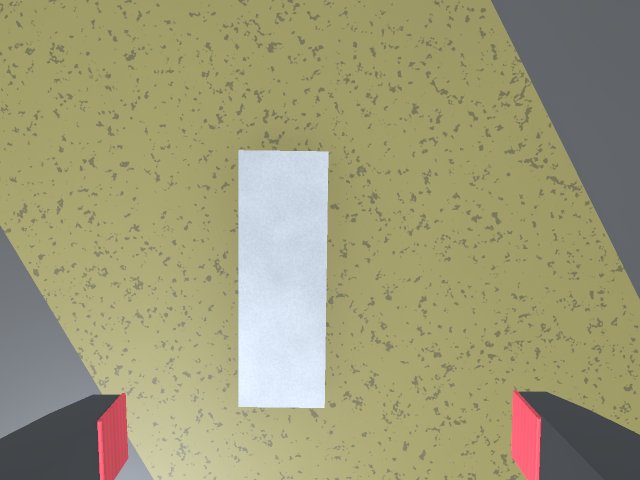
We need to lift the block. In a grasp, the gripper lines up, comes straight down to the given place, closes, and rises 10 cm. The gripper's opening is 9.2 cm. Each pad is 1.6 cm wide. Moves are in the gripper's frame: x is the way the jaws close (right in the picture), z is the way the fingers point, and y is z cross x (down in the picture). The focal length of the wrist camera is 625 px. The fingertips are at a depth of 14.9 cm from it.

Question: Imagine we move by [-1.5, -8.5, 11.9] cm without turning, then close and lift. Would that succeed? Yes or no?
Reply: No

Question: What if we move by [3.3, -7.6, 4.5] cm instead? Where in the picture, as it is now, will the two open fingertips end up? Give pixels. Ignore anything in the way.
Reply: [274, 117] and [582, 115]

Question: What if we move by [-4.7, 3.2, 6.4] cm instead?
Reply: [50, 441] and [316, 439]

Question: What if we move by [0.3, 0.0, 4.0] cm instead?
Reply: [178, 372] and [482, 369]
